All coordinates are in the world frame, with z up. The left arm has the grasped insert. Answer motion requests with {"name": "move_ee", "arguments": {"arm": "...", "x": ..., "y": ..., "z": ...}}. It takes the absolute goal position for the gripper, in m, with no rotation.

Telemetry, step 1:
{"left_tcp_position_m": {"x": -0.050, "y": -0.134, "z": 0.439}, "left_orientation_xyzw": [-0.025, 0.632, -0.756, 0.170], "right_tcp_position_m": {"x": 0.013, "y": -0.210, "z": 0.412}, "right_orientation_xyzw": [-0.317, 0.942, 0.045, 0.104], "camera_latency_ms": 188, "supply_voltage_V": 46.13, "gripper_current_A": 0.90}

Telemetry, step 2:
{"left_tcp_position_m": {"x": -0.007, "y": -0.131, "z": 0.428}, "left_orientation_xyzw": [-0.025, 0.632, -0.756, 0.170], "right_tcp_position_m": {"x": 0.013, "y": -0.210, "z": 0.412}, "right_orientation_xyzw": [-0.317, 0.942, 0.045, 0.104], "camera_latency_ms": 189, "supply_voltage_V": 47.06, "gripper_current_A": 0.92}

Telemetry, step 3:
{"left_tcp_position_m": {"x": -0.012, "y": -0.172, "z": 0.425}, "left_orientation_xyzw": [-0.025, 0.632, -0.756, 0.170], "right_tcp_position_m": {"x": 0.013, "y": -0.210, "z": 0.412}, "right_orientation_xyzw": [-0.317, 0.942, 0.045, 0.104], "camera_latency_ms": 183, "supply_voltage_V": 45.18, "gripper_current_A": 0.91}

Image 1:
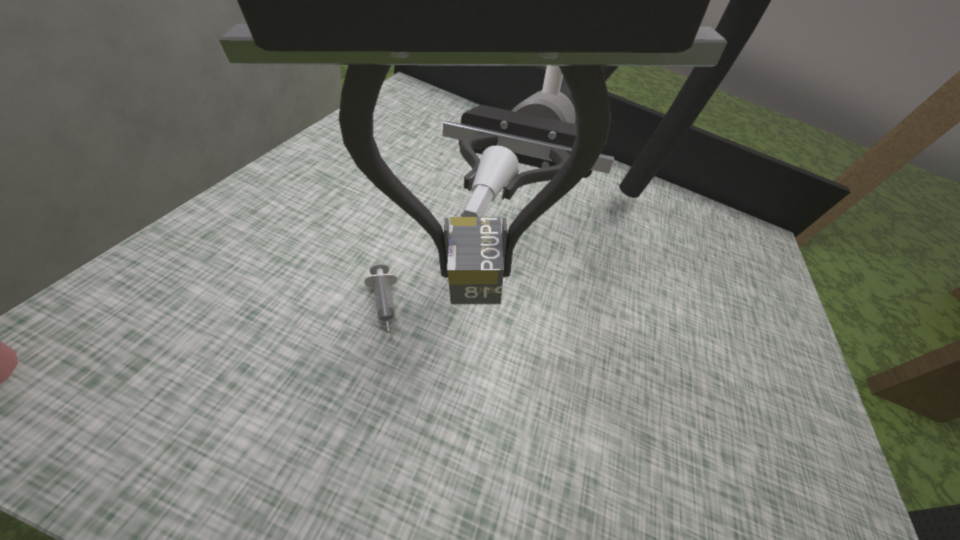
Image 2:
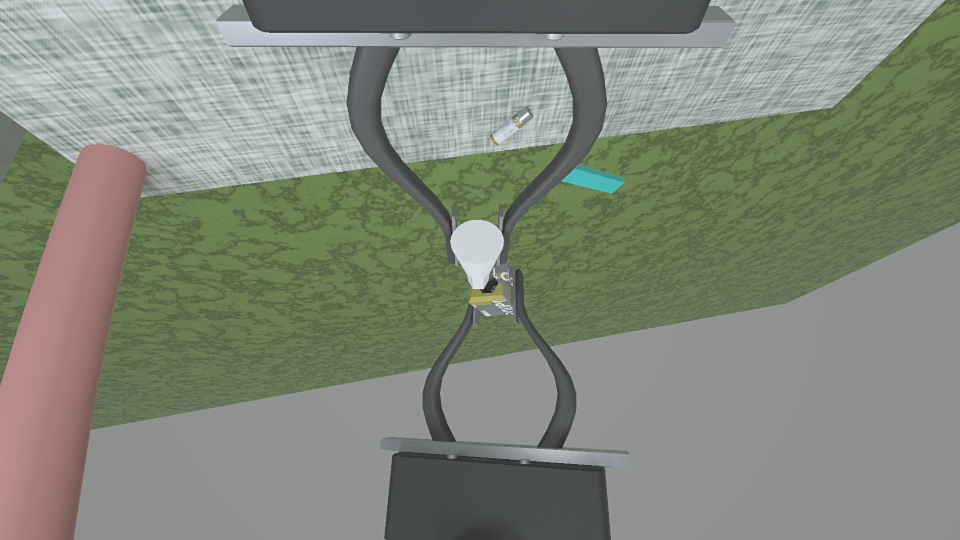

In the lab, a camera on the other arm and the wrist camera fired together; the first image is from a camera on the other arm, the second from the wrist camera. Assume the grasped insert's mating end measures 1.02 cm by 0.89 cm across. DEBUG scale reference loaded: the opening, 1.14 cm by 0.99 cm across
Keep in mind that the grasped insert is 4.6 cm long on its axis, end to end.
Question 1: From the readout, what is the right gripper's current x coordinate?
0.013
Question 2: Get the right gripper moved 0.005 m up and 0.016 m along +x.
{"name": "move_ee", "arguments": {"arm": "right", "x": 0.029, "y": -0.210, "z": 0.417}}
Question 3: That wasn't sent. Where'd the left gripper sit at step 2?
{"x": -0.007, "y": -0.131, "z": 0.428}
